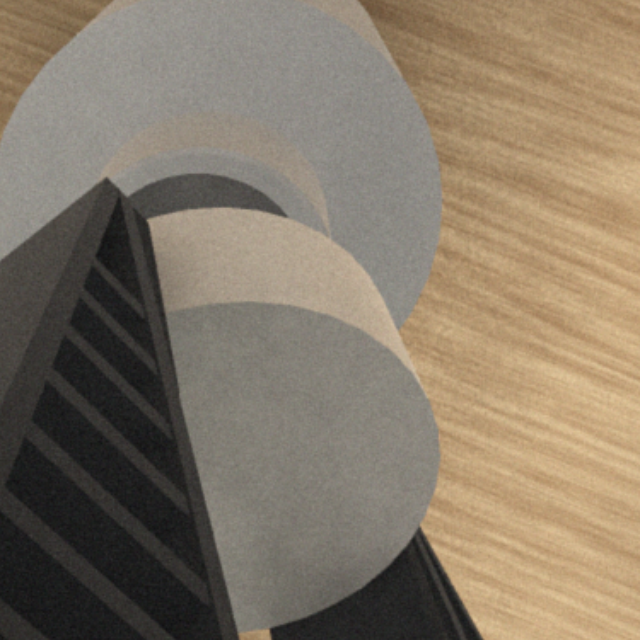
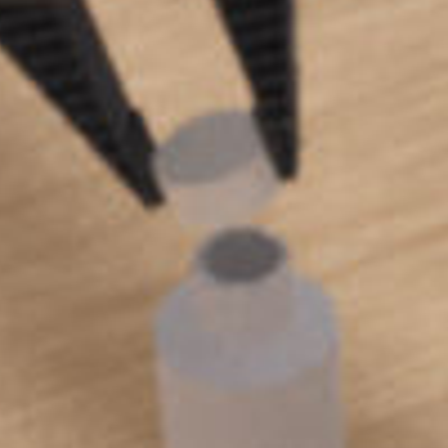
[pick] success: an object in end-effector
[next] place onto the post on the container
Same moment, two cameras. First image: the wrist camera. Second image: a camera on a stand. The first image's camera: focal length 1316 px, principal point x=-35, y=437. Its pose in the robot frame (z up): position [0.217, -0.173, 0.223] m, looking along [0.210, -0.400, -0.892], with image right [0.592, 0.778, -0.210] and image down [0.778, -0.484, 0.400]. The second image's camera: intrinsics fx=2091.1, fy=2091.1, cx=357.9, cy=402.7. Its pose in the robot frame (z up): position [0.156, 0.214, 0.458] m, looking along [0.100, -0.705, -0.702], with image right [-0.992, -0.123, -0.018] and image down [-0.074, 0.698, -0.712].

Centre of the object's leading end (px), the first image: x=202, y=375
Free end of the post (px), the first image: x=195, y=283
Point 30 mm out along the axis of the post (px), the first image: x=174, y=397
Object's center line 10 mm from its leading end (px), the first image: x=217, y=447
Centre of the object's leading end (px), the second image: x=228, y=190
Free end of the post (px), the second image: x=240, y=256
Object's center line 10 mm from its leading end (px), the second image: x=215, y=160
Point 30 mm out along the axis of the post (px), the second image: x=234, y=166
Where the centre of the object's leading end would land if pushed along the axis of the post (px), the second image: x=233, y=258
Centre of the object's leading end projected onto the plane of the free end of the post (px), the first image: x=213, y=292
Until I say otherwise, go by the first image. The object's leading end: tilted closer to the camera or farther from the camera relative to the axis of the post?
Closer
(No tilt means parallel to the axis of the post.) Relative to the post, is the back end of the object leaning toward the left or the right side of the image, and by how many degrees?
Toward the right side, 11 degrees
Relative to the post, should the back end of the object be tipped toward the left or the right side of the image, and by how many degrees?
Toward the left side, 11 degrees
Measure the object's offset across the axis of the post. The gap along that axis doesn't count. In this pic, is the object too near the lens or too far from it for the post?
Too far
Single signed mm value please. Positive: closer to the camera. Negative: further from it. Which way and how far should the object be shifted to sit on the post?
0.7
